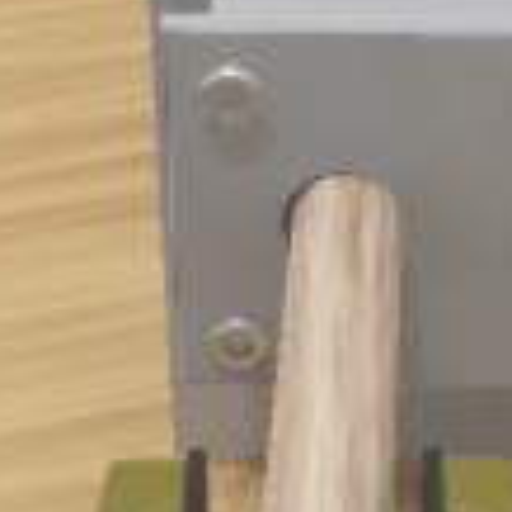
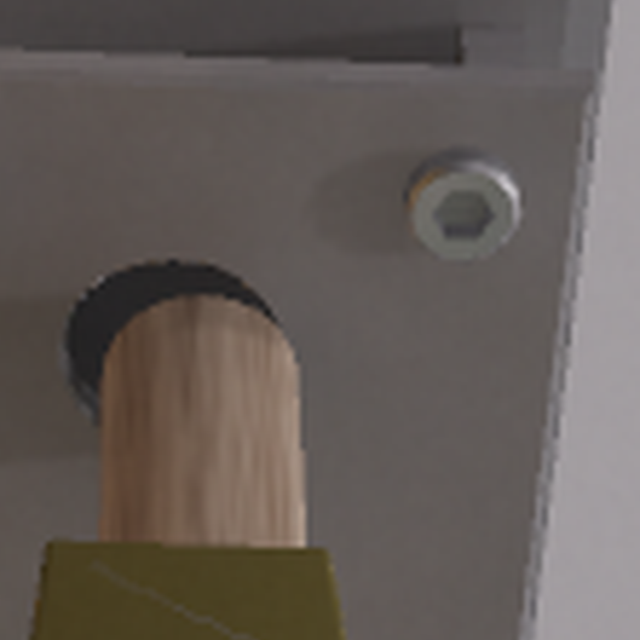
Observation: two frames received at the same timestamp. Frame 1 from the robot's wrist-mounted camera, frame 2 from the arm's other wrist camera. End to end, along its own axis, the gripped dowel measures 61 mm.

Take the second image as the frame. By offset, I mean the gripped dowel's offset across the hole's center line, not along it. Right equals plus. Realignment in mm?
-1 mm
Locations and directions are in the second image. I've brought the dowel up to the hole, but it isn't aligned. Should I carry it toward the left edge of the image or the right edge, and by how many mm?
The left edge, 1 mm
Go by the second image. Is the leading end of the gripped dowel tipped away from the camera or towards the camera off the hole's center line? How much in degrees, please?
Away, 2°
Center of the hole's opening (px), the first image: (342, 227)
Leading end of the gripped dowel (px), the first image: (347, 222)
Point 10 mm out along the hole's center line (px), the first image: (341, 297)
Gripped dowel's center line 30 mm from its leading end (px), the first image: (331, 454)
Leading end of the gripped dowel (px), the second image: (199, 380)
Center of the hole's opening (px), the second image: (170, 355)
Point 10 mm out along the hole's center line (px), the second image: (170, 479)
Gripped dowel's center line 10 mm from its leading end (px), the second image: (201, 499)
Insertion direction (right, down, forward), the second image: [0.00, -0.65, 0.76]
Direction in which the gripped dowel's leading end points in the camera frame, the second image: [0.00, -0.63, 0.78]
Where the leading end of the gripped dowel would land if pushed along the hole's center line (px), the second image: (199, 364)
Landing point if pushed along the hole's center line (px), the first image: (348, 213)
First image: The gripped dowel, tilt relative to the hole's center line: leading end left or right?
Right
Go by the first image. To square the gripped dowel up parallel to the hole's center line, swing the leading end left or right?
Left
